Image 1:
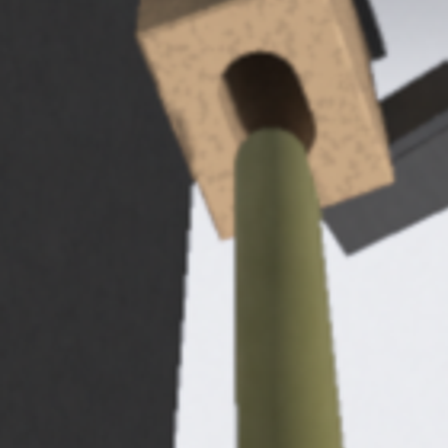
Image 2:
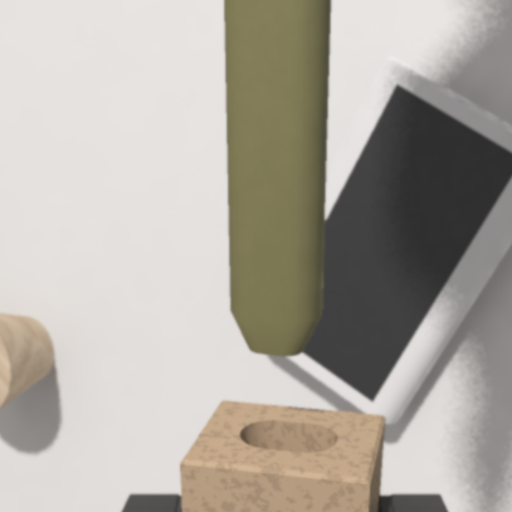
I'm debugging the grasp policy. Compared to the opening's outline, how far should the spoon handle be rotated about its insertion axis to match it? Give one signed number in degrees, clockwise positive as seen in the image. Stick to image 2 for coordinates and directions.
-3.7°

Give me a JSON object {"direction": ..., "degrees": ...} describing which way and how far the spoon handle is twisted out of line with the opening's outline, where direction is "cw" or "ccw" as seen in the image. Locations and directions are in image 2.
{"direction": "cw", "degrees": 3.7}

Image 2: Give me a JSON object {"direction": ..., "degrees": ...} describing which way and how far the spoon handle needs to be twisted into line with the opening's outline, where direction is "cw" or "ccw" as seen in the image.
{"direction": "ccw", "degrees": 3.7}

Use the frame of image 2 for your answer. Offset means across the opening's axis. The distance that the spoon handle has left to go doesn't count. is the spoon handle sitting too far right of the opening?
no

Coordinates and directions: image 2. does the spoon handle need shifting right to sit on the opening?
yes
